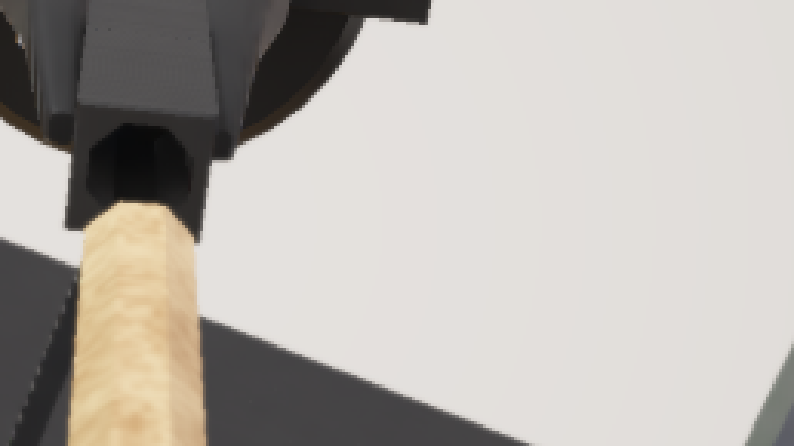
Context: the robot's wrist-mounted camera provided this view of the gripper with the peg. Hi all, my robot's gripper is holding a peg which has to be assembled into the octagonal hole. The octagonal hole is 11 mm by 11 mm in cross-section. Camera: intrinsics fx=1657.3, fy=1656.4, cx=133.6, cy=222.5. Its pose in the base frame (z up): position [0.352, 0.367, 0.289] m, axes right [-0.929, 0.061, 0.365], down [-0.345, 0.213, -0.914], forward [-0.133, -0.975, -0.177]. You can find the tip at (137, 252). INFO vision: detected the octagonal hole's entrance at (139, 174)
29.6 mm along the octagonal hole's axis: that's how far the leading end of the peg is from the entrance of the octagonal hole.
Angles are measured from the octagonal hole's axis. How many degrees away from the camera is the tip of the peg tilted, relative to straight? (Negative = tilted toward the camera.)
-3°
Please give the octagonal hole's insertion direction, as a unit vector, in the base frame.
[0.00, -0.98, 0.19]
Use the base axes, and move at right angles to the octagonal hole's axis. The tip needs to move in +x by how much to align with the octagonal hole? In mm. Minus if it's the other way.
-1.5
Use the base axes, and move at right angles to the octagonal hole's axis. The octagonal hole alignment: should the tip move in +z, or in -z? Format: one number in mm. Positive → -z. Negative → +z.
3.5
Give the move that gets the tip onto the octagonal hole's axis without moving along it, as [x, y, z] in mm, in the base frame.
[-1.5, -0.7, -3.5]
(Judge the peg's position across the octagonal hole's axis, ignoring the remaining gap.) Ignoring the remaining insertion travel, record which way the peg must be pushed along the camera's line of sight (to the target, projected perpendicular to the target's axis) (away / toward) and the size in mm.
Away, 3.9 mm
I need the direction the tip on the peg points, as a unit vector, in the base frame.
[0.02, -0.97, 0.24]
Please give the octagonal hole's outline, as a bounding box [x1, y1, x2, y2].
[86, 123, 193, 223]
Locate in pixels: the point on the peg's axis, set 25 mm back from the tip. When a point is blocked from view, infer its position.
(135, 404)
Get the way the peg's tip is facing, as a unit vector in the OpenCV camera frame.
[0.01, -0.43, 0.90]
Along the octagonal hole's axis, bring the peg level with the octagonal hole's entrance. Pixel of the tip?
(139, 139)
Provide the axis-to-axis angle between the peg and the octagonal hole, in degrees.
3°
